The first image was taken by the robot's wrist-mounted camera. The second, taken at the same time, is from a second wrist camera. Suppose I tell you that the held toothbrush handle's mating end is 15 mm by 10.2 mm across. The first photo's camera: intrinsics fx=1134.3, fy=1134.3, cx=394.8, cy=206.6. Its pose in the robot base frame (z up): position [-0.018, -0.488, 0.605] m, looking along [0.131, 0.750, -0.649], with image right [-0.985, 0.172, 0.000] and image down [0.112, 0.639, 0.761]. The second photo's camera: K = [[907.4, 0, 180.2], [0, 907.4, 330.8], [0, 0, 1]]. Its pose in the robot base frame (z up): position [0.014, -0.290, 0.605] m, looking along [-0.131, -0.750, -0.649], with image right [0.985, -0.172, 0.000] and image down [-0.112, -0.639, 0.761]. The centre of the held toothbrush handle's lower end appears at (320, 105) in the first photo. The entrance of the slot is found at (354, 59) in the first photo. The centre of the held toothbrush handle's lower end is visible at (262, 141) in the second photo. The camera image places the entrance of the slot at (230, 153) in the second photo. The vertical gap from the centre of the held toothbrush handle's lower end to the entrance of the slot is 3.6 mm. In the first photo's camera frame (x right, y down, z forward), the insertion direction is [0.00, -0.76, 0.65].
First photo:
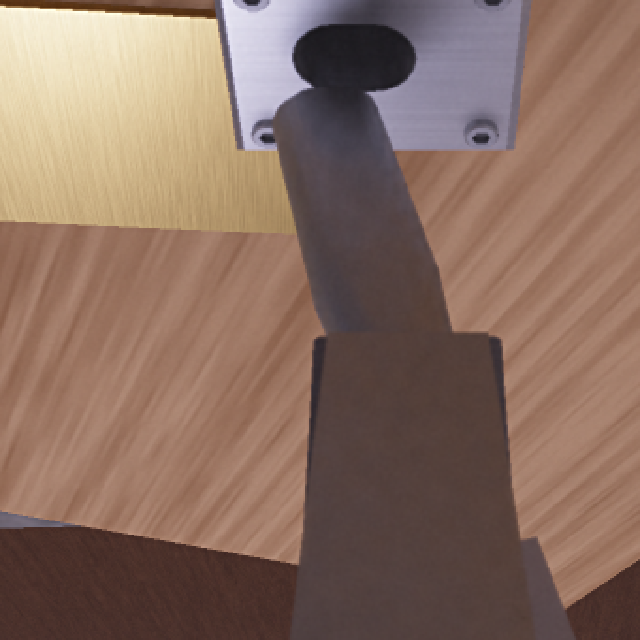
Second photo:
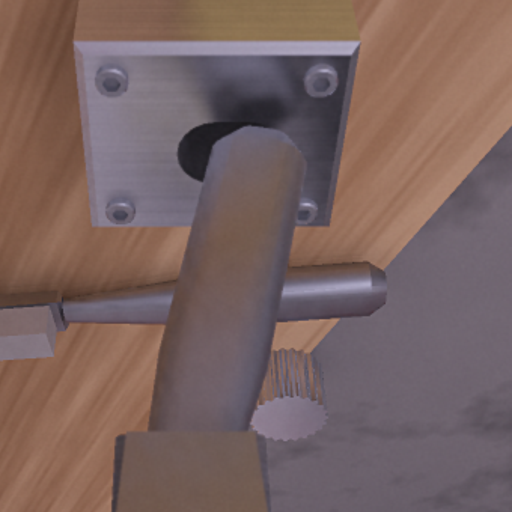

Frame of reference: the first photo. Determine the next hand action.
Swing the held toothbrush handle's tail end 12° left and 12° to the far side, pivoting on its leading end. Move the held toothbrush handle 4.4 mm right and 5.7 mm to the near side. Then push it straight in.
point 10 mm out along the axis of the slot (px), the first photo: (352, 109)
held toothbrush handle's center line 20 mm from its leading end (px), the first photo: (346, 189)
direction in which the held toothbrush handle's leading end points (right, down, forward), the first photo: [-0.22, -0.61, 0.76]
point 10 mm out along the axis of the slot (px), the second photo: (232, 194)
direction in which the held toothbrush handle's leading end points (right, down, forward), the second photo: [0.22, -0.85, 0.48]
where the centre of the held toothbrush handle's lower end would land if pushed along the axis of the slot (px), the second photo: (261, 126)
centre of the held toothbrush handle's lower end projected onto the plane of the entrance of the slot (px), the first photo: (321, 87)
